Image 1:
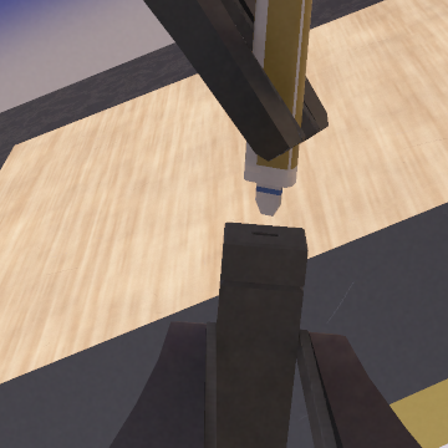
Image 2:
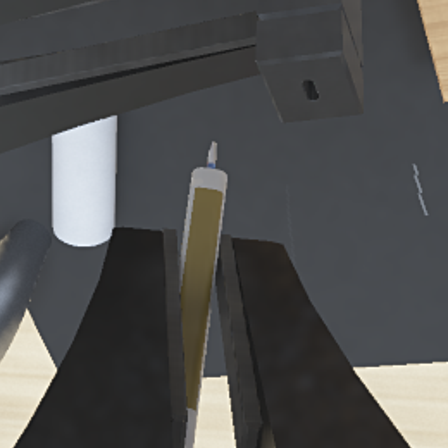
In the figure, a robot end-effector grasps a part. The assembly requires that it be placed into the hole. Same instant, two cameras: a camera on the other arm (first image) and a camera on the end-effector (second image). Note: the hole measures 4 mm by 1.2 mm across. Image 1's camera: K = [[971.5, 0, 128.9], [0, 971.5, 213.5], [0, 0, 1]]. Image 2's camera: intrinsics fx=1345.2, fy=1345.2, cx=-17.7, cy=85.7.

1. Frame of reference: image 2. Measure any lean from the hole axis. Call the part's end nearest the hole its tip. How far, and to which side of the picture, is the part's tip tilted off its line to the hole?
4° to the right

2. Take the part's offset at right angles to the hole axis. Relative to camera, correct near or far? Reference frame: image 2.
Near

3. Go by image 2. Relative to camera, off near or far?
Far

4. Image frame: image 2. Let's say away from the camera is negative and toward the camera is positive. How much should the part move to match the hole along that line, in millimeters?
+2.2 mm

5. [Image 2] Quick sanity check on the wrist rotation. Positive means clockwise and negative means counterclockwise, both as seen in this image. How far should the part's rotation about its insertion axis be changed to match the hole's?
-20°

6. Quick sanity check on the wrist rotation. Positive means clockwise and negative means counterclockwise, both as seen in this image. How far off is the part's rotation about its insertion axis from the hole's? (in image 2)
20°

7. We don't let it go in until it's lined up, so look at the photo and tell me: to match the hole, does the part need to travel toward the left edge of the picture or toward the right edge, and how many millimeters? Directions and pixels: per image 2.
Toward the right edge, 10.5 mm

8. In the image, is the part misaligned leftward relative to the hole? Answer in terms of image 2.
Yes
